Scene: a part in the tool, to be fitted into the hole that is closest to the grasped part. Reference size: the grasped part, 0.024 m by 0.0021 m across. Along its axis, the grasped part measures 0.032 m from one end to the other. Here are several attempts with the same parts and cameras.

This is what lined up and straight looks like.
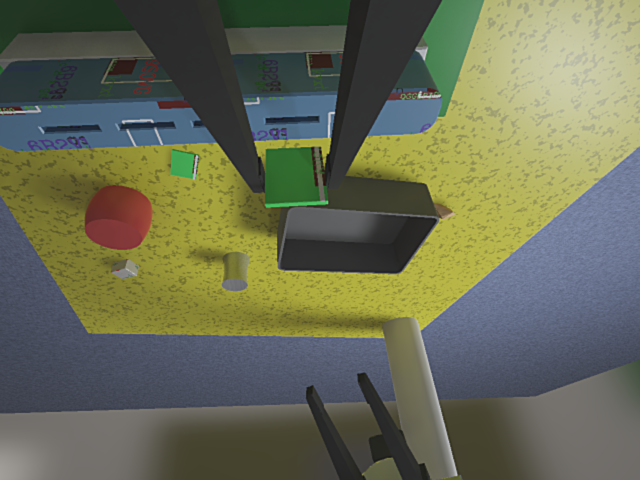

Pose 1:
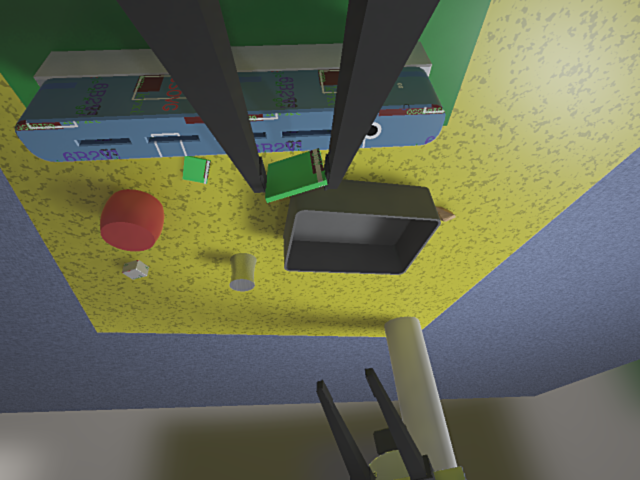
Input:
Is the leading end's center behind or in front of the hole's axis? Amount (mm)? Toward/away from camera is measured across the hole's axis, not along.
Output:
7.3 mm in front
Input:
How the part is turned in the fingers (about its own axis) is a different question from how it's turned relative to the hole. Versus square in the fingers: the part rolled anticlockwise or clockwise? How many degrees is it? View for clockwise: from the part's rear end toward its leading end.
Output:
16 degrees anticlockwise
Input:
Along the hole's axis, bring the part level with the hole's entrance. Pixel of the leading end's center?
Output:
(291, 122)

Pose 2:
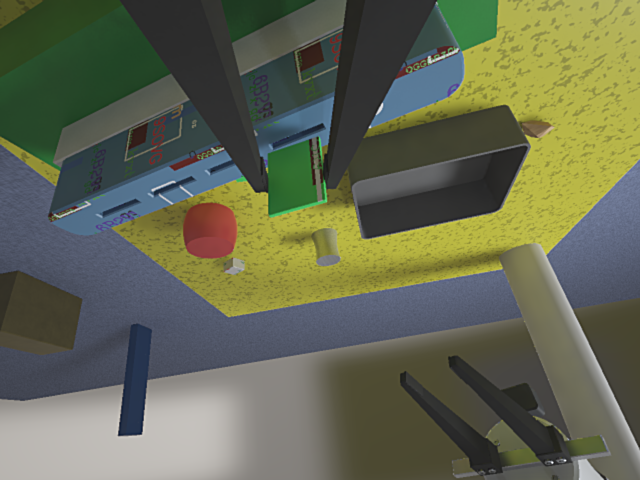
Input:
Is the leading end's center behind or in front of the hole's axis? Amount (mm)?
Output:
0.6 mm behind
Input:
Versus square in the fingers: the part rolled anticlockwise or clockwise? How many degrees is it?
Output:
22 degrees anticlockwise
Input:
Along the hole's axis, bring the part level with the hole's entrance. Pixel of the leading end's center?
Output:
(292, 138)

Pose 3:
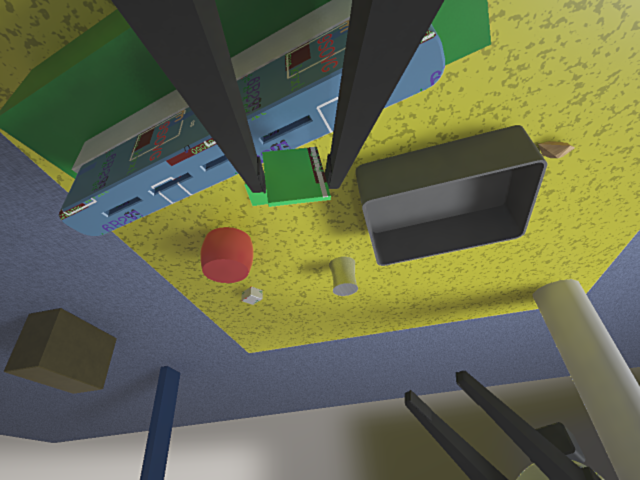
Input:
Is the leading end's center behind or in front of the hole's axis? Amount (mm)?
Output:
3.3 mm behind
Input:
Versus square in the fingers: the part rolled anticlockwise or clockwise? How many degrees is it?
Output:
0 degrees
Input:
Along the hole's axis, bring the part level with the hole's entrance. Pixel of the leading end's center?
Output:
(289, 136)

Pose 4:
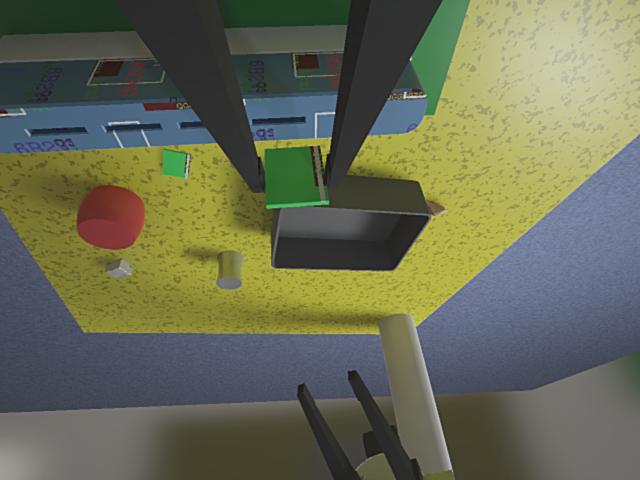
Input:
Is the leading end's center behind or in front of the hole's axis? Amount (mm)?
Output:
1.4 mm in front
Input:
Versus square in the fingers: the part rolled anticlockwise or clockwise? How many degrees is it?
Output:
0 degrees
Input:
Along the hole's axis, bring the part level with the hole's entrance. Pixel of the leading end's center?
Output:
(290, 118)

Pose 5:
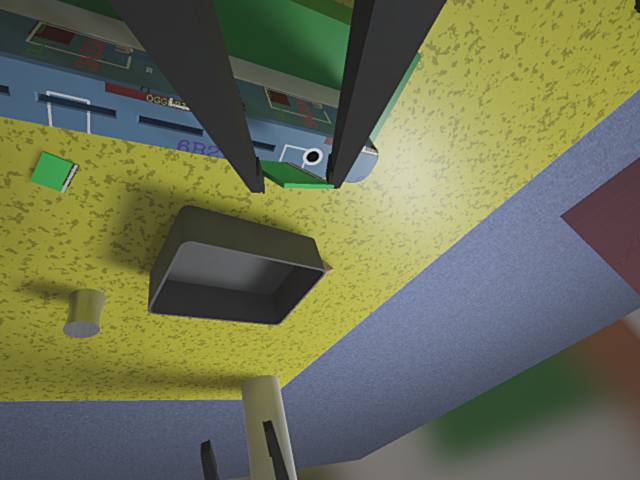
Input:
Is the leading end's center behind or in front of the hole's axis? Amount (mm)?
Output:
1.7 mm behind
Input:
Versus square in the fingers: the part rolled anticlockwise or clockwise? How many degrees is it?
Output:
17 degrees clockwise
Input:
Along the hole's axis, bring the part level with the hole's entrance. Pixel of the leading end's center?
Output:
(262, 143)

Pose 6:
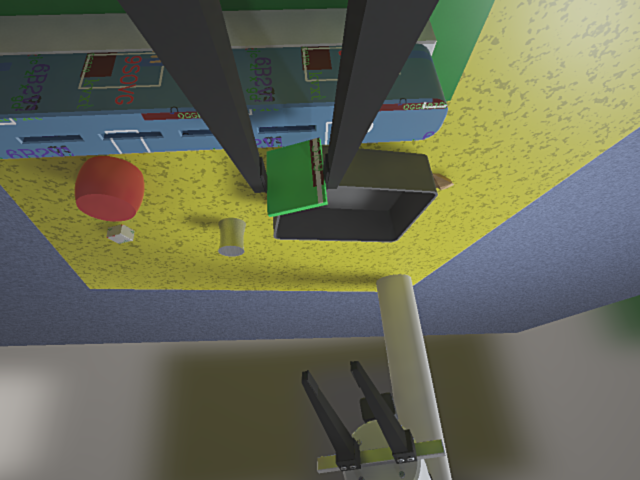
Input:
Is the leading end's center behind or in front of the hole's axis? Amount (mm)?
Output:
0.4 mm in front
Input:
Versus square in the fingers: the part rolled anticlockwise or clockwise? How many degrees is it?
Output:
18 degrees anticlockwise
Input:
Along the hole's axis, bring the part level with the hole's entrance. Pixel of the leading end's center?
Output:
(292, 128)

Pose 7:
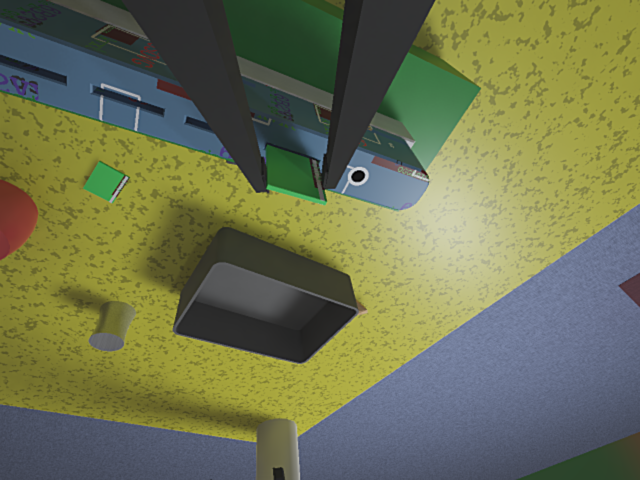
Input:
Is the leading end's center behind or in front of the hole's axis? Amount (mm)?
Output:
0.0 mm
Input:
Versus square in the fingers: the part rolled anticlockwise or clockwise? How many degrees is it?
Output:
24 degrees clockwise
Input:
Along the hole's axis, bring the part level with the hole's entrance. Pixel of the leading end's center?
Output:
(292, 154)
